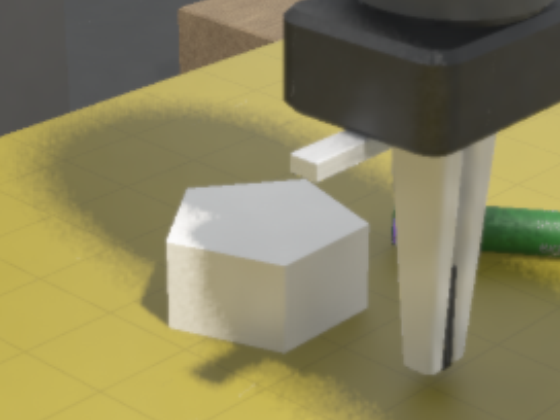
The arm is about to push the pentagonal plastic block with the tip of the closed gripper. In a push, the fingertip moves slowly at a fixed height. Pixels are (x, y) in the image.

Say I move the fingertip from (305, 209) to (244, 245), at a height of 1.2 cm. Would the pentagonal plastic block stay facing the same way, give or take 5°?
No
